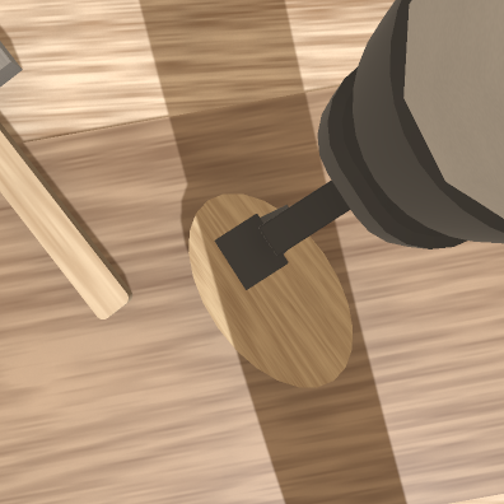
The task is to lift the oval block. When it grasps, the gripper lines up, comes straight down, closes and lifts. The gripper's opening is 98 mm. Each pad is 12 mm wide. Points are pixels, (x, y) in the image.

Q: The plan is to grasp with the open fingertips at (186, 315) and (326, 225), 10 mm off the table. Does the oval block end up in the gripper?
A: Yes
